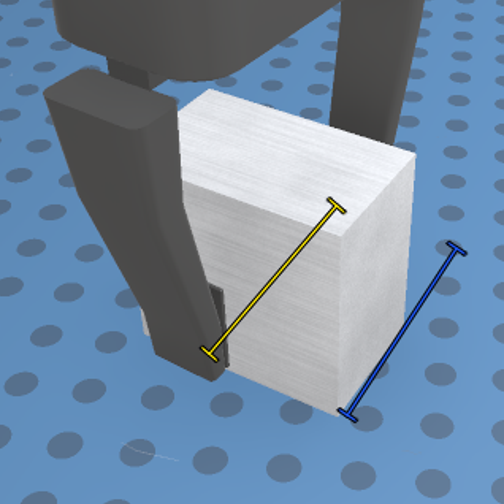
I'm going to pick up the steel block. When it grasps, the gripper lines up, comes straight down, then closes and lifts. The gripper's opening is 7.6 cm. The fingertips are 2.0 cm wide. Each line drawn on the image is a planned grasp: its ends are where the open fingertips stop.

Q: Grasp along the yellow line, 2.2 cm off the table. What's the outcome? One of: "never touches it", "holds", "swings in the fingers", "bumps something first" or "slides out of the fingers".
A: holds
